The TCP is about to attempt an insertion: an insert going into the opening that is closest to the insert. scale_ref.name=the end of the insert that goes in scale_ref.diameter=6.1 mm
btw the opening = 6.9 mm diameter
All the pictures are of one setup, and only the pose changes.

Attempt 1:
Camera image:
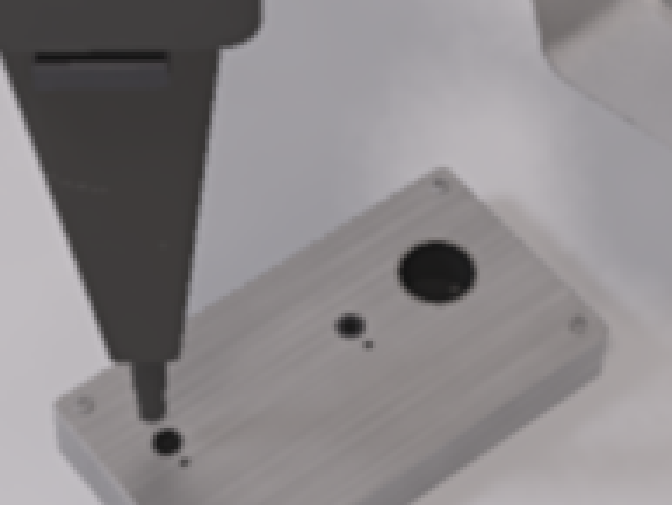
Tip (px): [152, 412]
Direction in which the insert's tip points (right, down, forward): [-0.04, 0.69, 0.72]
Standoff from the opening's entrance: 11.4 mm

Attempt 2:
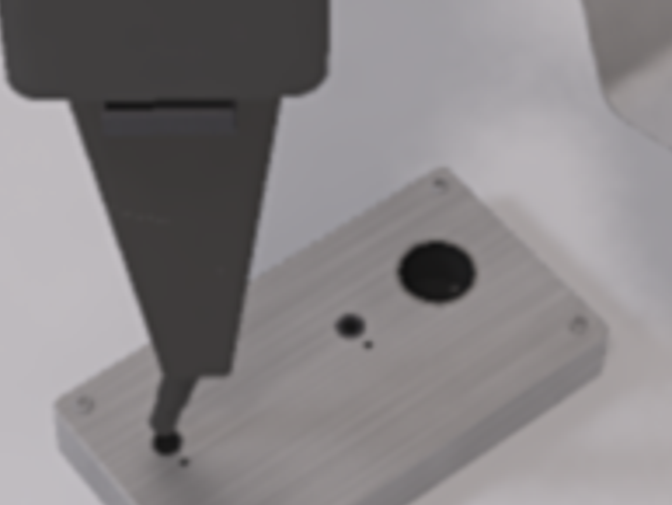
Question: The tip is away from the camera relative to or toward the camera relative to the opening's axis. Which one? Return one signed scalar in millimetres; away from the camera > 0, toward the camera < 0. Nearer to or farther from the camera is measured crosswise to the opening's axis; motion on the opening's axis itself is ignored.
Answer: 1.2
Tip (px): [162, 423]
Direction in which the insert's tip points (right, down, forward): [-0.29, 0.67, 0.68]
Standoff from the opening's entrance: 5.3 mm

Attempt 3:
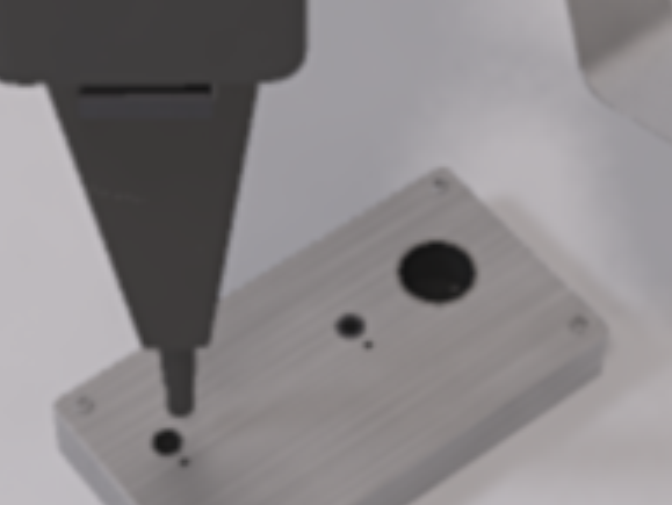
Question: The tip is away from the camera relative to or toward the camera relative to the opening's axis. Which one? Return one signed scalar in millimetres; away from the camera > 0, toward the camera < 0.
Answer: 2.4
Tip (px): [180, 407]
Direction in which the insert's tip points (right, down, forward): [-0.04, 0.73, 0.68]
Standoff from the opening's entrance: 8.8 mm

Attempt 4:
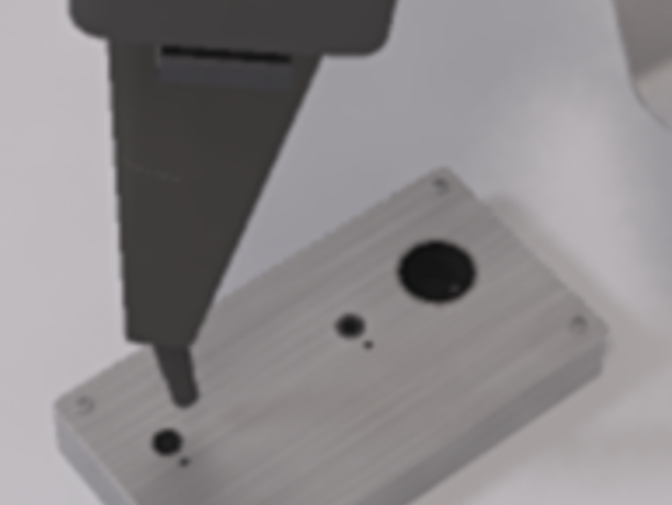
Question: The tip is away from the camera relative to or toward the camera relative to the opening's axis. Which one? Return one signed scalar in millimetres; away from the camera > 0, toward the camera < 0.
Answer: 3.7
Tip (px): [185, 396]
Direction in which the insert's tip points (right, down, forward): [0.09, 0.70, 0.71]
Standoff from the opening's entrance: 10.6 mm

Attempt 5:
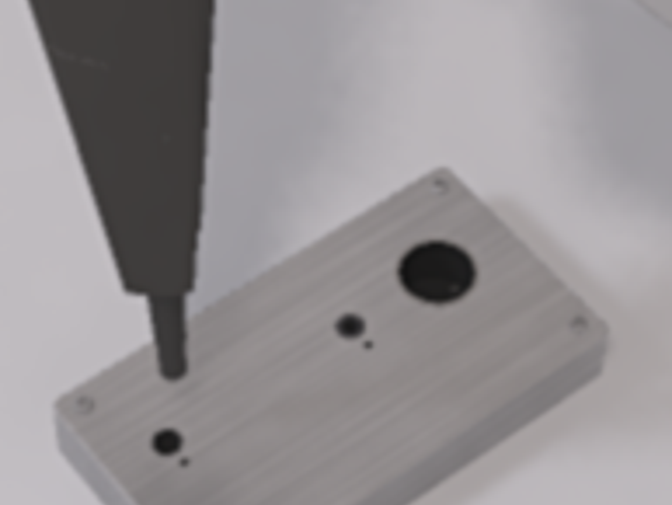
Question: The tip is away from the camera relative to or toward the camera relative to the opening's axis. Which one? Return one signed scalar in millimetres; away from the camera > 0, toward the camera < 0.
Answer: 3.1
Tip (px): [173, 370]
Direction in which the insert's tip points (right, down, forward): [0.00, 0.78, 0.62]
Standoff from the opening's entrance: 21.1 mm

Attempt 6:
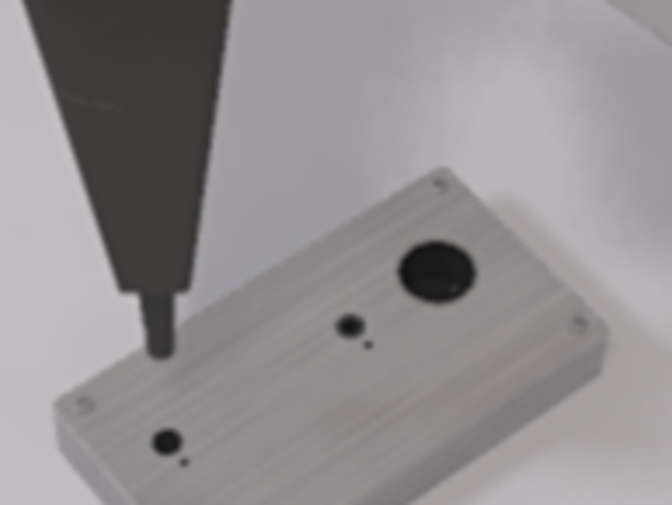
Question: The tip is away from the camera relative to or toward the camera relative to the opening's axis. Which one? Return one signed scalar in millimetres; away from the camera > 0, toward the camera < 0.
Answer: 0.0
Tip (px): [160, 349]
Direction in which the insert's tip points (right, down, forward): [-0.04, 0.69, 0.72]
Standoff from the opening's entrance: 33.5 mm

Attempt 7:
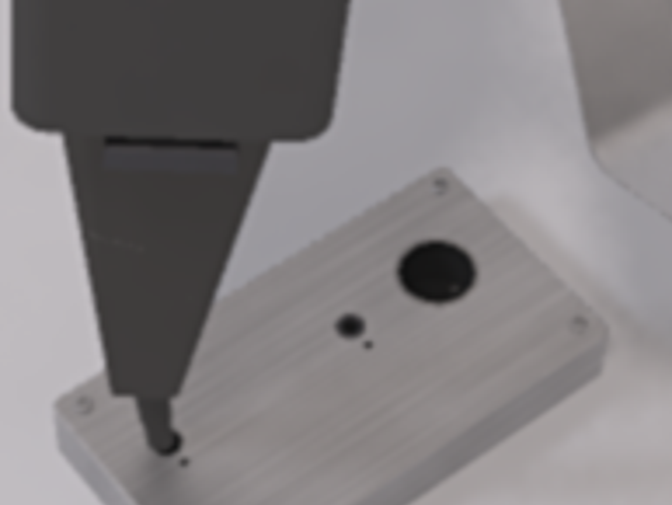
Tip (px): [160, 439]
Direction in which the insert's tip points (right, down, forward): [0.02, 0.67, 0.74]
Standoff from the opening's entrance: 1.0 mm

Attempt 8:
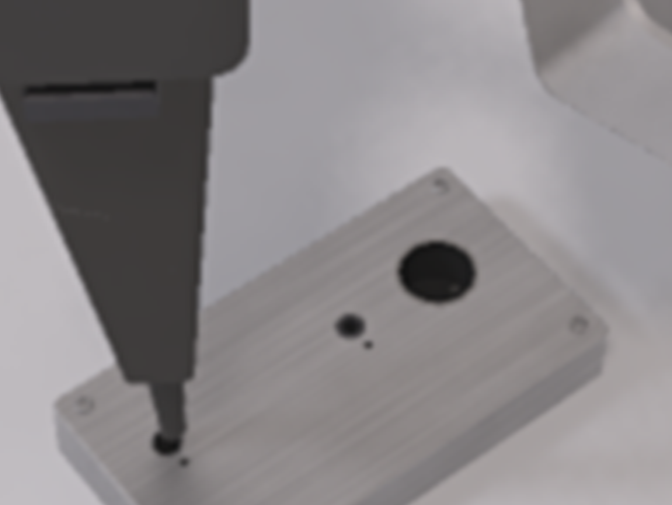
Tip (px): [173, 428]
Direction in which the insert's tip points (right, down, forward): [0.00, 0.68, 0.73]
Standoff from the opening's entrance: 5.1 mm
